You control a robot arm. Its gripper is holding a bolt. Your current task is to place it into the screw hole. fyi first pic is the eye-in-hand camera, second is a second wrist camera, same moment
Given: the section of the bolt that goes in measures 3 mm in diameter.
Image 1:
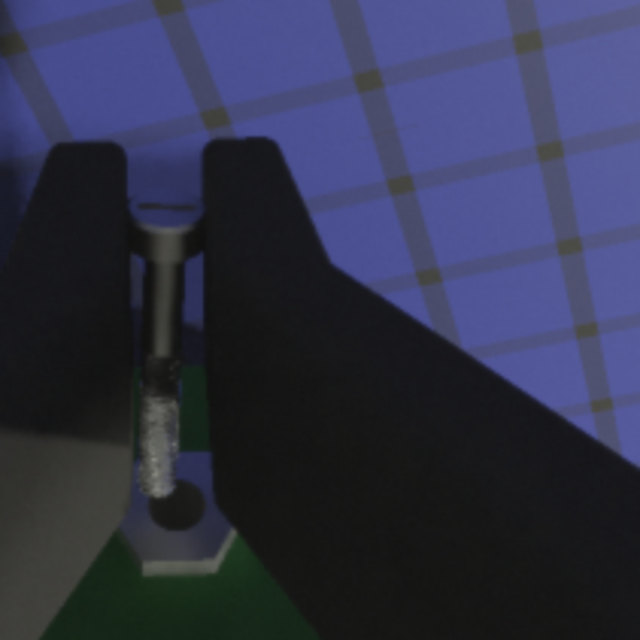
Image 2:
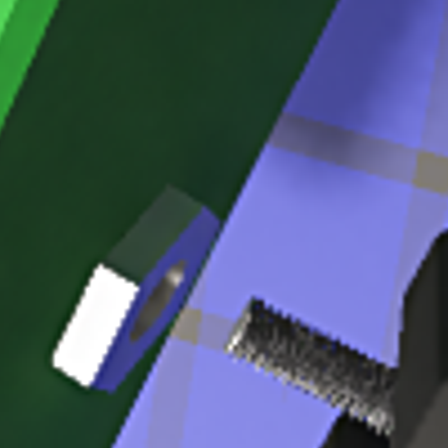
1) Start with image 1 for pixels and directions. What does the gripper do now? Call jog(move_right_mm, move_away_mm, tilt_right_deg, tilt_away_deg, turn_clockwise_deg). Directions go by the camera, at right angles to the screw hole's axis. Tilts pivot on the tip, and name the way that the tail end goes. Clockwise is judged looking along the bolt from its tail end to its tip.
jog(1.5, 0.5, -3, -16, 0)
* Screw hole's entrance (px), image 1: (176,504)
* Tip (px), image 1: (156,483)
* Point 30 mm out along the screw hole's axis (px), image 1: (170,245)
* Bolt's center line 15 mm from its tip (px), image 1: (162,318)
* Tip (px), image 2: (238,324)
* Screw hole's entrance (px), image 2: (157,301)
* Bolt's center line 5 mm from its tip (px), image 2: (337,374)
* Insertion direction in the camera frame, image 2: [-0.85, -0.51, 0.09]
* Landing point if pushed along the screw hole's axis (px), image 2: (165,278)
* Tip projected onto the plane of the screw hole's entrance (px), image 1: (157,511)
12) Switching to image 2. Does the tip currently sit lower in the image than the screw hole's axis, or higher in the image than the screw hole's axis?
Higher
